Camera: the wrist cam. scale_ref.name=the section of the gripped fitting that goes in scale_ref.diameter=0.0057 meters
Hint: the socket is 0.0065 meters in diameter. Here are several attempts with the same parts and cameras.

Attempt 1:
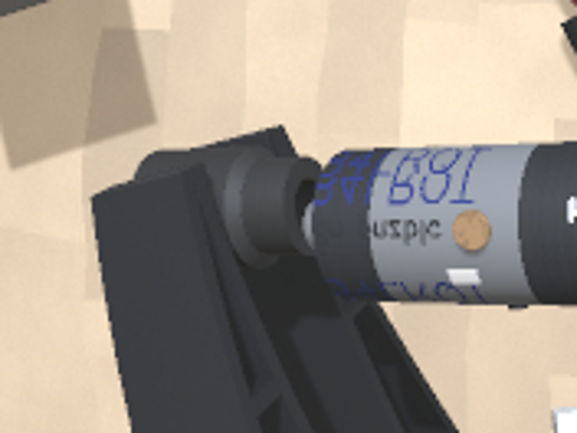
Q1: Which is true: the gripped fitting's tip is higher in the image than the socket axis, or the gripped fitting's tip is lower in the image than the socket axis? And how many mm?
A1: Lower, 2 mm
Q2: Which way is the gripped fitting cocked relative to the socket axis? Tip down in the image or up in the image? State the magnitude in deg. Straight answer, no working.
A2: Up, 1°
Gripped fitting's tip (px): [316, 224]
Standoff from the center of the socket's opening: 3 mm

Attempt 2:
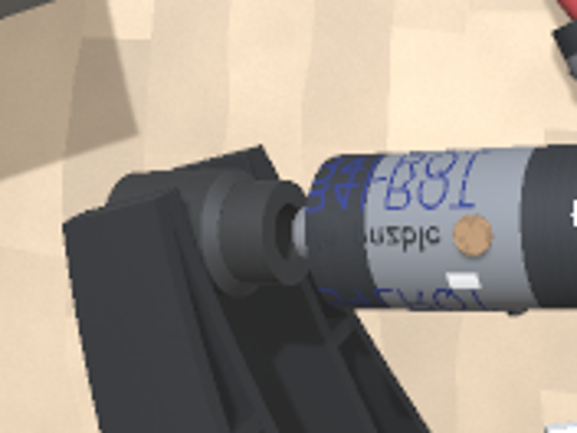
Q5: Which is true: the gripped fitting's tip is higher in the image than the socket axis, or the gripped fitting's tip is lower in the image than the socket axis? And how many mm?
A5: 0 mm
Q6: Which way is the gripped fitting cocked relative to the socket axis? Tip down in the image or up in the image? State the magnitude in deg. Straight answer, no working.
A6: 0°
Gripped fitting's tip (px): [305, 232]
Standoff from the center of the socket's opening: 2 mm

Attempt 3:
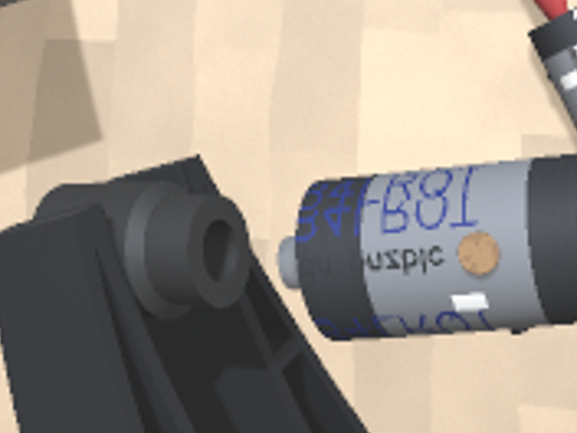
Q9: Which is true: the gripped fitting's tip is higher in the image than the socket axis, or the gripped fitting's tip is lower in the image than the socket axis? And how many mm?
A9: Lower, 1 mm
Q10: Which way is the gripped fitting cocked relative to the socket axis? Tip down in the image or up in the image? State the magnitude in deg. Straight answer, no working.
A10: Down, 4°
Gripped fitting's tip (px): [288, 263]
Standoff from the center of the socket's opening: 6 mm

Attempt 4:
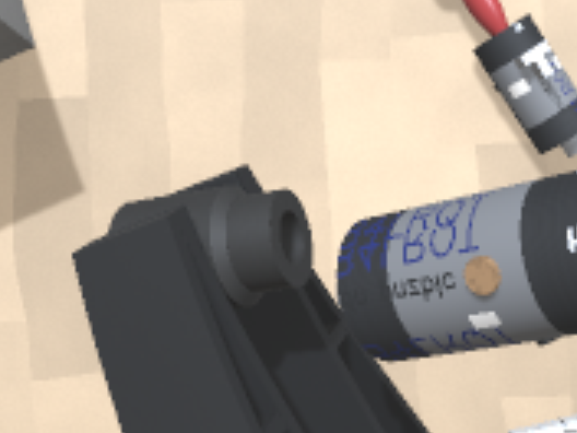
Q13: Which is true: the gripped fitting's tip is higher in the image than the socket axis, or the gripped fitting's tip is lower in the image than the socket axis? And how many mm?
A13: Lower, 8 mm
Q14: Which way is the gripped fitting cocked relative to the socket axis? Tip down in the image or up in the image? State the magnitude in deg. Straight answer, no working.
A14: Down, 2°
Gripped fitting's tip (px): [350, 295]
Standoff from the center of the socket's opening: 6 mm

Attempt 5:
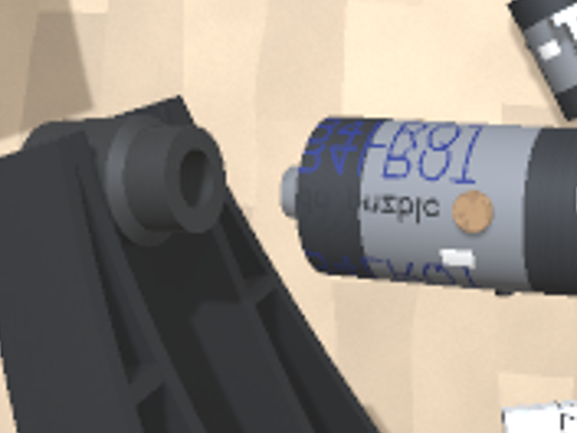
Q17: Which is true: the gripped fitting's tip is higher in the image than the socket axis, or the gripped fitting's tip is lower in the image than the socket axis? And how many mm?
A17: Lower, 2 mm
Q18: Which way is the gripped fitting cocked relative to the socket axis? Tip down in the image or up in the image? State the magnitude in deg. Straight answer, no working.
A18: Up, 6°
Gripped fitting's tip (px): [291, 191]
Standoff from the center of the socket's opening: 10 mm

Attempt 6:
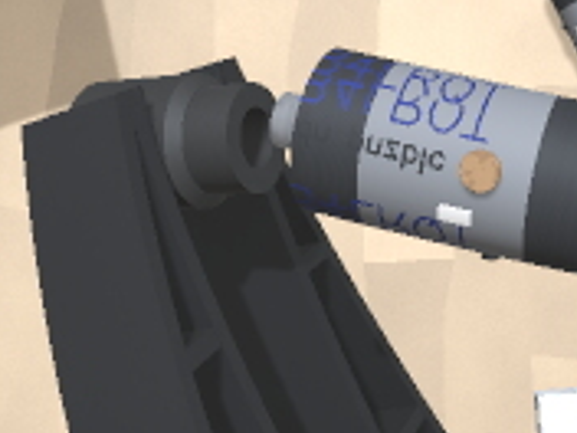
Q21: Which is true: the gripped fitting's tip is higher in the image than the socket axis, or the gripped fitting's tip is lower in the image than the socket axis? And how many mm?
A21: Higher, 2 mm
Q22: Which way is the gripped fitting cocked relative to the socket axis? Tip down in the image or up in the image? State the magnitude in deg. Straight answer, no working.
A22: Up, 15°
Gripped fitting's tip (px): [281, 118]
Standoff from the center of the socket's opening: 4 mm
